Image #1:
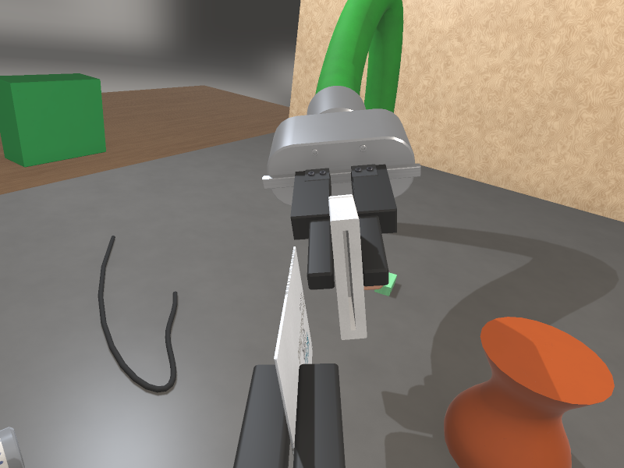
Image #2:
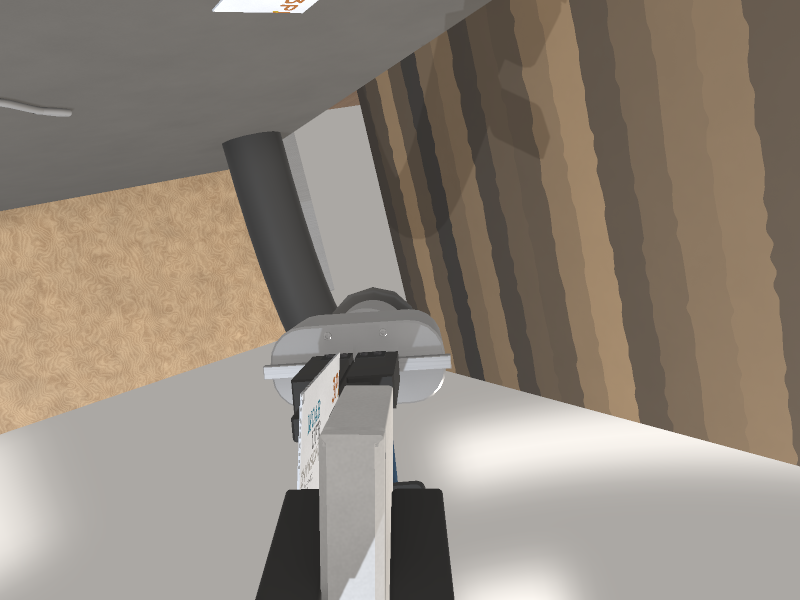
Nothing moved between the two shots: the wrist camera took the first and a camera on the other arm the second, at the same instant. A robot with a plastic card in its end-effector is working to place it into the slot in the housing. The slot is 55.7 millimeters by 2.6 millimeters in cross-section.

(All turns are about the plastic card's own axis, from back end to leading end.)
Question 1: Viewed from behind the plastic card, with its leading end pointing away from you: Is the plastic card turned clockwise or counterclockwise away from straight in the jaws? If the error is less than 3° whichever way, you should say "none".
counterclockwise
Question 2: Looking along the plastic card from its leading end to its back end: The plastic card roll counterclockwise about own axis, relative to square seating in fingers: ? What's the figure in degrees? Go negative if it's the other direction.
-6
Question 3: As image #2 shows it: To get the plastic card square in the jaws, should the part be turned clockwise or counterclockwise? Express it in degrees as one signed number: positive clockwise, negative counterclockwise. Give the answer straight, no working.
-6
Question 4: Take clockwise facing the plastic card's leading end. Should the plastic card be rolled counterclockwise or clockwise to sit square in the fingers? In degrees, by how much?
counterclockwise, 6°
